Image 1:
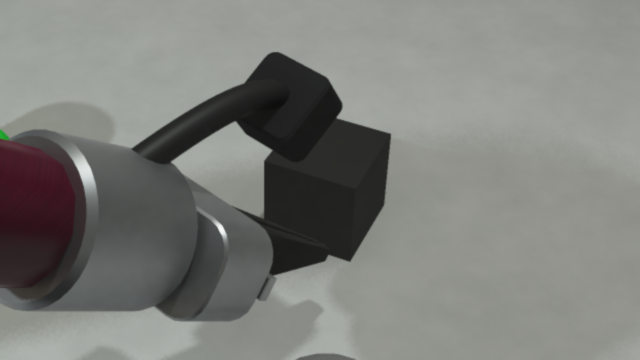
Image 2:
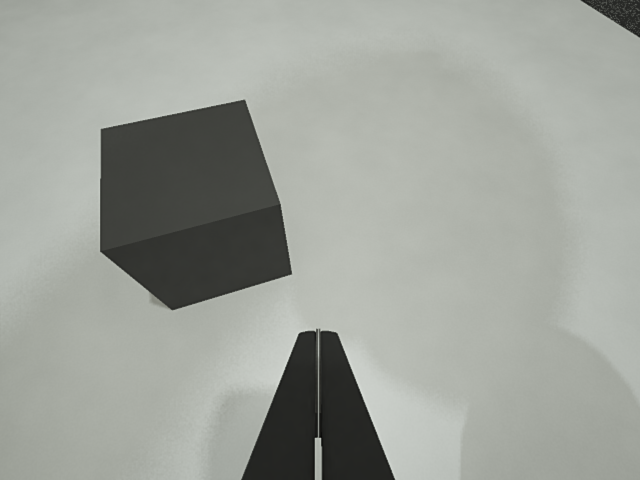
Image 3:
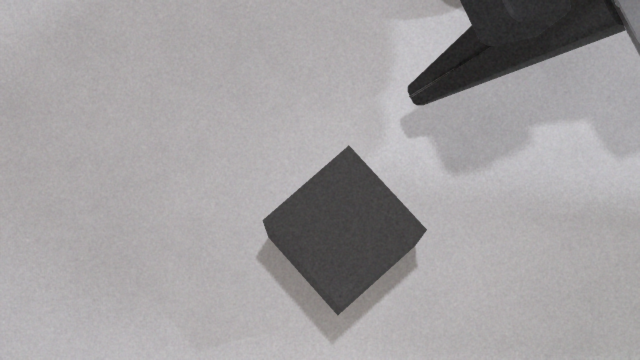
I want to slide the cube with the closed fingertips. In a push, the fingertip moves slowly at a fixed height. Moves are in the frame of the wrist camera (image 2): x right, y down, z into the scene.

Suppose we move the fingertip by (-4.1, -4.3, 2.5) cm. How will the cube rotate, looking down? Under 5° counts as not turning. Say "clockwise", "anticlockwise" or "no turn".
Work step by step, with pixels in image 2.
The push goes from (318, 339) to (214, 210).
In image 2, it goes mostly up.
The center of mass is at (207, 209). Projected to the push's height, it's at (193, 183).
The push's line passes through the center of mass.
Pushing up, through the center of mass, slides it with almost no turn.
Answer: no turn

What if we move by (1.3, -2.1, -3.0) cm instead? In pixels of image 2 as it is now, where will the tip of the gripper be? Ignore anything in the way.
(377, 284)

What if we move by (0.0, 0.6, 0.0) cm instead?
(318, 357)

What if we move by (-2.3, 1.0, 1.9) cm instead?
(255, 351)

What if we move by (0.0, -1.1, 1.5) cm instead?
(318, 294)
